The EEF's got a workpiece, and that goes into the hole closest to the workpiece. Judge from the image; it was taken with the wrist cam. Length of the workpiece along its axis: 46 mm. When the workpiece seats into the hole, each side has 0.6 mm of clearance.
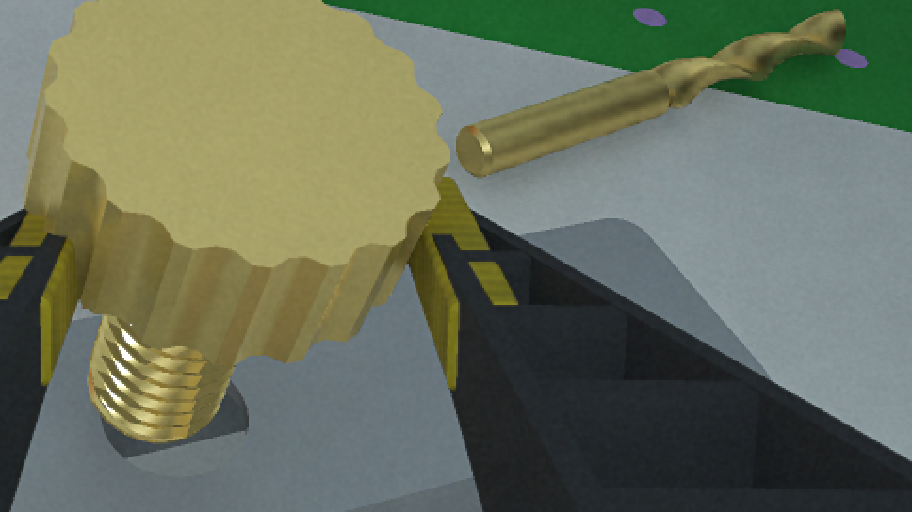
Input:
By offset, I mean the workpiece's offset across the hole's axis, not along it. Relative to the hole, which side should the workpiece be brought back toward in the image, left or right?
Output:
Right

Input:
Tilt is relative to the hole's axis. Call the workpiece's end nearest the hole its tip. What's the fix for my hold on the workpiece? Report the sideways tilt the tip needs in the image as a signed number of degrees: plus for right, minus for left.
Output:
7°

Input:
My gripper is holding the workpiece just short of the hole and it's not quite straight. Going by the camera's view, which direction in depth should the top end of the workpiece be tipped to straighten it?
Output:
Away from the camera

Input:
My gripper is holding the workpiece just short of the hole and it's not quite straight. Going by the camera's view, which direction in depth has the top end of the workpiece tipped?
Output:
Toward the camera
